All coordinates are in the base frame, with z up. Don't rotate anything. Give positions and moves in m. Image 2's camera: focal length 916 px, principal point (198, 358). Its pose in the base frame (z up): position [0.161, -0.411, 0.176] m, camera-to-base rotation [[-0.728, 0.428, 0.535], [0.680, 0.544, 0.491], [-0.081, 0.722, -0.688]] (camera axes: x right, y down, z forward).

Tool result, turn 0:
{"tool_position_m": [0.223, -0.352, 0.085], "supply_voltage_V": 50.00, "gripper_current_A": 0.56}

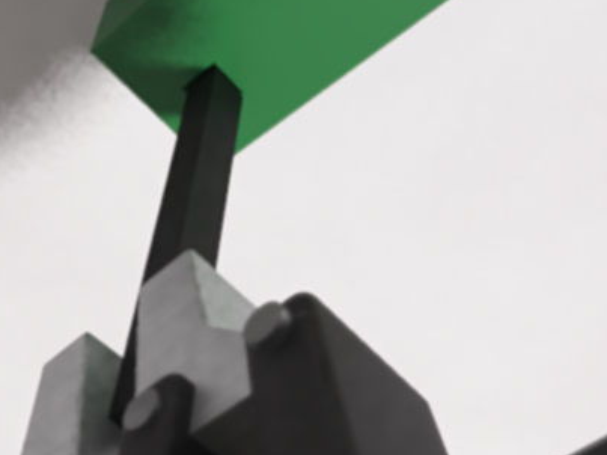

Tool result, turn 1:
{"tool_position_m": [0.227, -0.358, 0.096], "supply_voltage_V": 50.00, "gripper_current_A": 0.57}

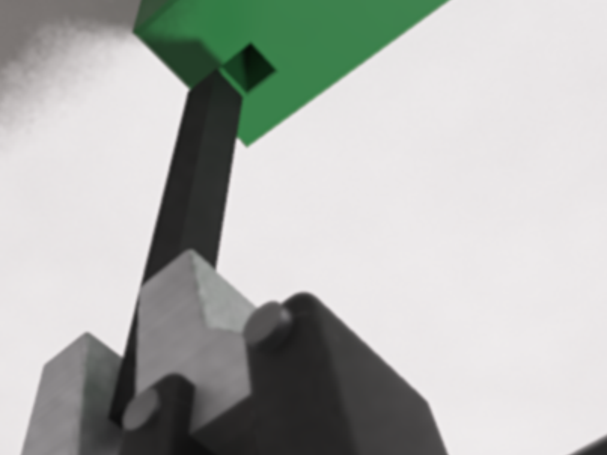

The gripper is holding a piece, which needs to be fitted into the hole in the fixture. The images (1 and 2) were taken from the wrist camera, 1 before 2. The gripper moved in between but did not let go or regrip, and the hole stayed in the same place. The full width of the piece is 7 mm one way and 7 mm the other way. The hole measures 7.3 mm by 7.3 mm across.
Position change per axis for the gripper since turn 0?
[0.004, -0.006, 0.011]

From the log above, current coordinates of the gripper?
[0.227, -0.358, 0.096]
